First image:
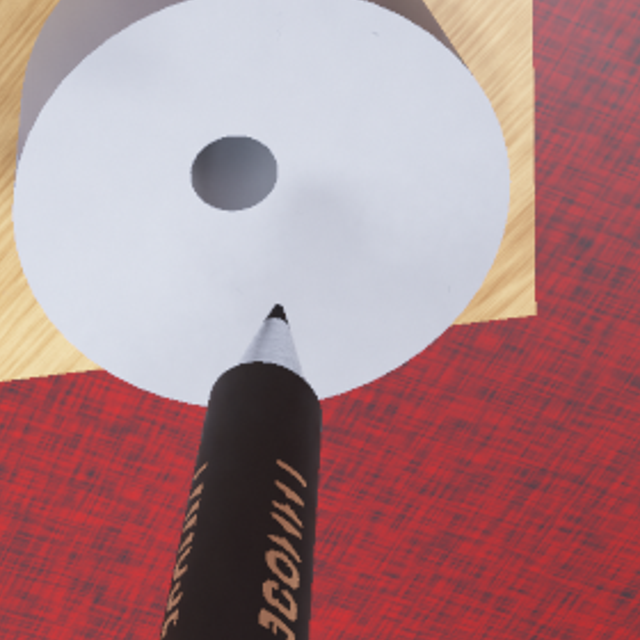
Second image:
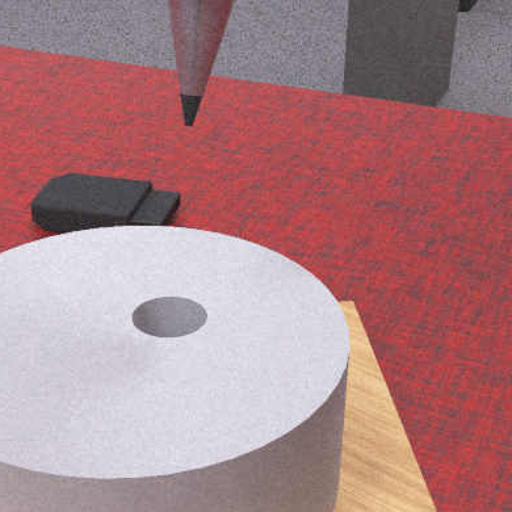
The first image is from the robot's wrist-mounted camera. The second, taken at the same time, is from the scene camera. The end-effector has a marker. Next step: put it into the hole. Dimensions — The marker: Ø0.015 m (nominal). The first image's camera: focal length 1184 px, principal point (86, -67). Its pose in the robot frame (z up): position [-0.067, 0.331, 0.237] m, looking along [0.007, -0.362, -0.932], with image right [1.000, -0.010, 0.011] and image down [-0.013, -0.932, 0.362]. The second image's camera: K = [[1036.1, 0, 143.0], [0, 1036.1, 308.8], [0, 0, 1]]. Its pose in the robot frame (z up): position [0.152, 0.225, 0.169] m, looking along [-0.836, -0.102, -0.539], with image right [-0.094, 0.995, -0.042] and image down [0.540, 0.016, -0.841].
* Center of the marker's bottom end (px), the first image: (278, 308)
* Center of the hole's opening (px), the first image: (234, 173)
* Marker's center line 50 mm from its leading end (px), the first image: (245, 556)
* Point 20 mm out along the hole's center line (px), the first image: (248, 237)
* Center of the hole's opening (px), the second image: (169, 316)
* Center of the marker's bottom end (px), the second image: (188, 125)
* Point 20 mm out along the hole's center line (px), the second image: (166, 236)
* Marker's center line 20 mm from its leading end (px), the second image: (198, 19)
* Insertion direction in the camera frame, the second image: [0.04, 0.84, 0.54]
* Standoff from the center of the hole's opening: 45.1 mm
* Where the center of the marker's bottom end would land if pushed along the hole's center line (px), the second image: (192, 318)
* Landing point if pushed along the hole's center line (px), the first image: (239, 150)
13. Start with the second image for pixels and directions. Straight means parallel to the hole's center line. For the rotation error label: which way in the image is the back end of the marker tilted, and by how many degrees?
Right, 7°
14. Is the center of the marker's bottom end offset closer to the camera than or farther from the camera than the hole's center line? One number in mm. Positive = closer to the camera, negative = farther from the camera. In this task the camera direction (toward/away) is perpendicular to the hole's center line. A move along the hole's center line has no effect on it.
1.2
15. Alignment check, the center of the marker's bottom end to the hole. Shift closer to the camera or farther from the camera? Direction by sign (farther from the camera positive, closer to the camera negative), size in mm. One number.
1.2
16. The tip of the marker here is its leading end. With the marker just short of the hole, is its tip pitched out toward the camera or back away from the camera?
Out toward the camera
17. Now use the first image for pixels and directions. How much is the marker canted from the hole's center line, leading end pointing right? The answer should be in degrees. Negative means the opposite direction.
12
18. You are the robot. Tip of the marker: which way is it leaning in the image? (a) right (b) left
a
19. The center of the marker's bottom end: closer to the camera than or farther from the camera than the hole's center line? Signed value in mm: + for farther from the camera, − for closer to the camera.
-4.8
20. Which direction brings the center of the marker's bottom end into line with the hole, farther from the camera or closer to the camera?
Farther
